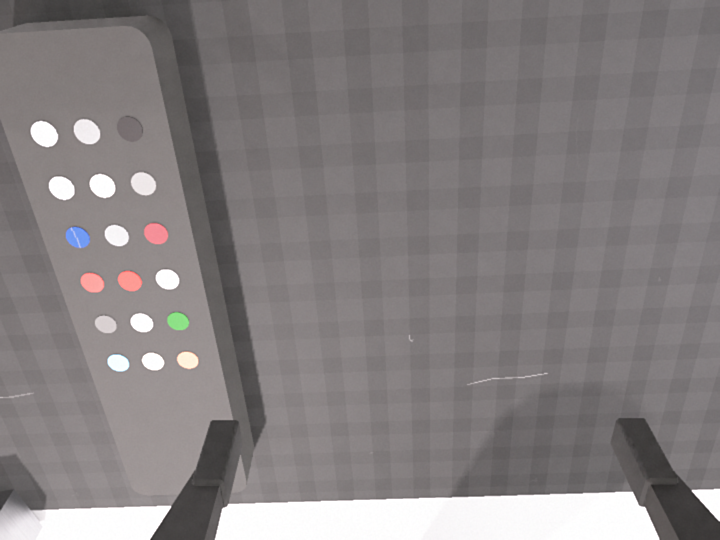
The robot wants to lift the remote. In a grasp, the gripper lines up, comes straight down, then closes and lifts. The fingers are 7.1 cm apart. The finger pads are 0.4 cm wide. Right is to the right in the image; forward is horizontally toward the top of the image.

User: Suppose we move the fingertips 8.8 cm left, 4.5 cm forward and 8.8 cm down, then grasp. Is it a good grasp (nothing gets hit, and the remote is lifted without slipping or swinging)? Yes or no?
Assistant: Yes

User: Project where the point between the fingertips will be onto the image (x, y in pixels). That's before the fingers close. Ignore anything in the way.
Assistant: [94, 81]

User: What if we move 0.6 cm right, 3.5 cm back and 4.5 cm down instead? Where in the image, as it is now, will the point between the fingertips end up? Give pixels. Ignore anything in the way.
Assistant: [425, 408]

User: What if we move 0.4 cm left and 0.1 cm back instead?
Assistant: [404, 434]
